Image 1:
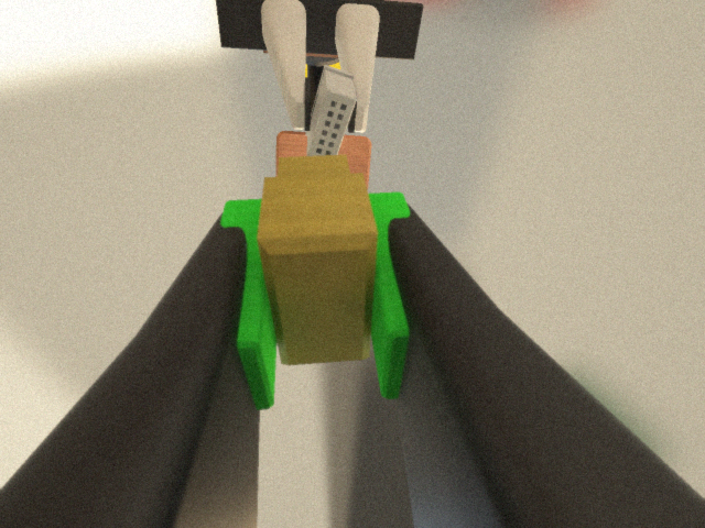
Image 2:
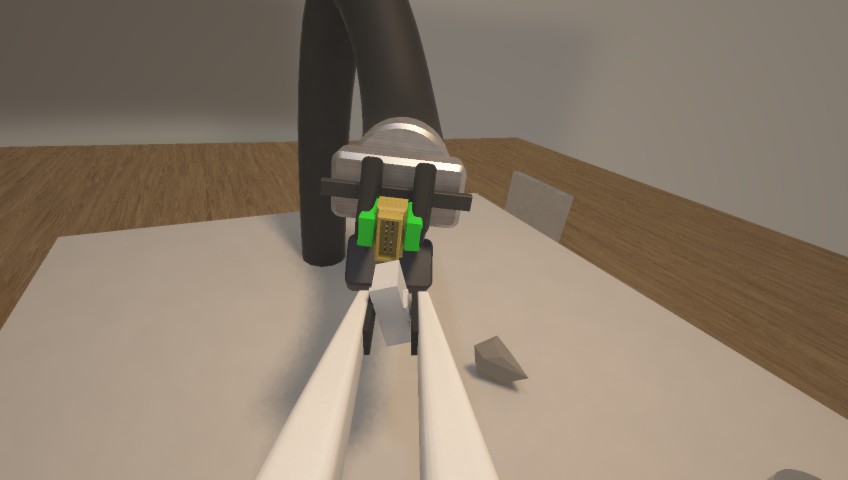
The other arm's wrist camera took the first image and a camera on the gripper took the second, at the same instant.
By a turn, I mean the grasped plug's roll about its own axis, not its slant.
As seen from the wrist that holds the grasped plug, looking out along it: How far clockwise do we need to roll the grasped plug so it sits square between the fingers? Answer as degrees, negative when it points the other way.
14
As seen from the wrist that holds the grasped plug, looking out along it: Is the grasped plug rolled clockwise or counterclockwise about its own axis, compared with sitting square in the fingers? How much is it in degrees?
counterclockwise, 14°
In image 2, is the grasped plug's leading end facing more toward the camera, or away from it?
away
